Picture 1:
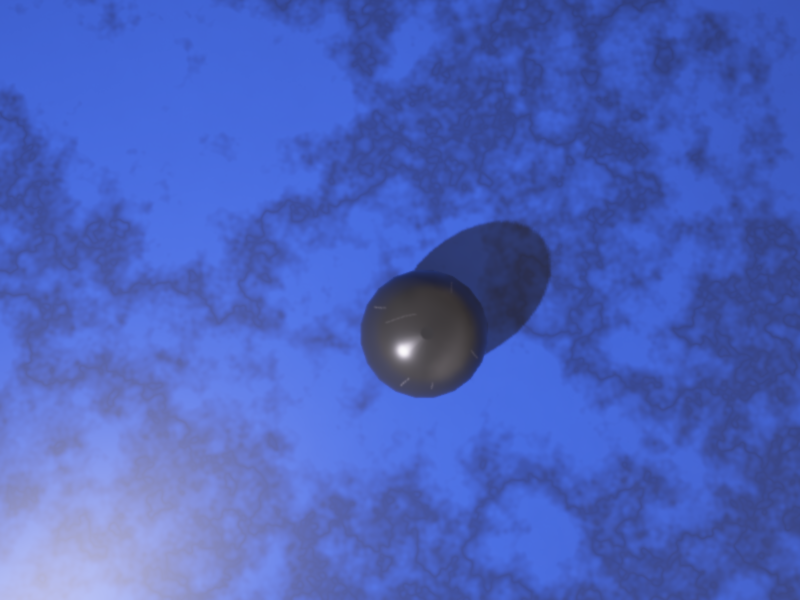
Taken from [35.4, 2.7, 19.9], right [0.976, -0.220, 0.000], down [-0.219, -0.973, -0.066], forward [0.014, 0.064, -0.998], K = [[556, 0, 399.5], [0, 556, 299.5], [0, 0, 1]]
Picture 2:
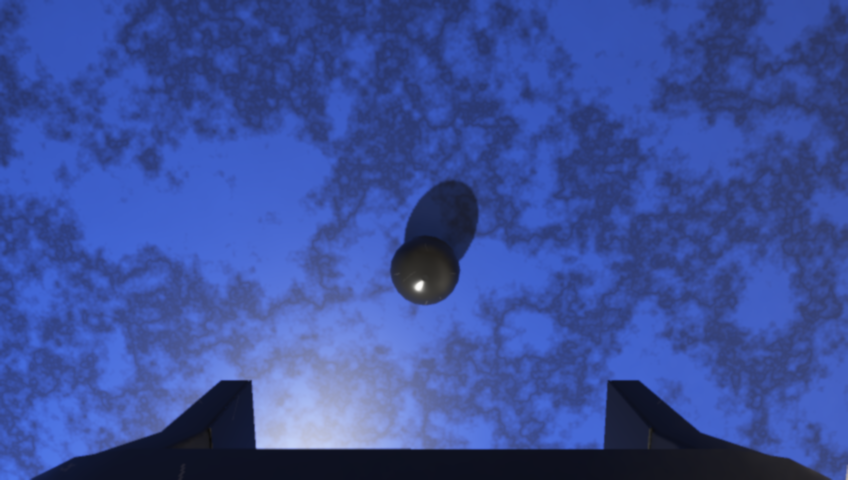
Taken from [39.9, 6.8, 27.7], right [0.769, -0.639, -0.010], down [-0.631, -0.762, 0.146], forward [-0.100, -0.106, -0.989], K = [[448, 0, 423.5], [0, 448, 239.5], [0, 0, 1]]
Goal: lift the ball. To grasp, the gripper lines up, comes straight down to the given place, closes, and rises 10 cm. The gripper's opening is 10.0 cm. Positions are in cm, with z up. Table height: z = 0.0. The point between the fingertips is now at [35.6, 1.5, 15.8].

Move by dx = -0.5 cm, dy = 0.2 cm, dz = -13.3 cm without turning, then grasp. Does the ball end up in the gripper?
Yes

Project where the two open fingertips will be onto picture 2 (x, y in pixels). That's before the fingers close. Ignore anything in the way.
[333, 296] and [505, 295]

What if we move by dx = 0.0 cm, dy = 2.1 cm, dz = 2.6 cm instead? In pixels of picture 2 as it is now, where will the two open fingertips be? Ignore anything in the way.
[146, 409] and [593, 410]

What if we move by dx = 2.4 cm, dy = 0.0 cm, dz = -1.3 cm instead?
[328, 349] and [652, 348]

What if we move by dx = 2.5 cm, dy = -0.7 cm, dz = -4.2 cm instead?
[357, 331] and [625, 331]

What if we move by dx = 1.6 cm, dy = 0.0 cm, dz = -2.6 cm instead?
[317, 348] and [612, 347]
